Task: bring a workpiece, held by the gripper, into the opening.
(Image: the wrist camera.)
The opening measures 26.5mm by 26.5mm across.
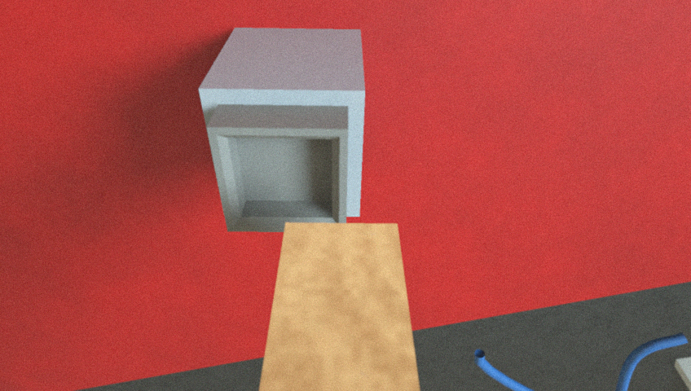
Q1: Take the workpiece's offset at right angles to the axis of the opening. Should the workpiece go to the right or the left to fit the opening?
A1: It should go to the left.
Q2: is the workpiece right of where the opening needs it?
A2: yes
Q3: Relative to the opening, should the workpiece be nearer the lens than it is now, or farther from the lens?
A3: Nearer
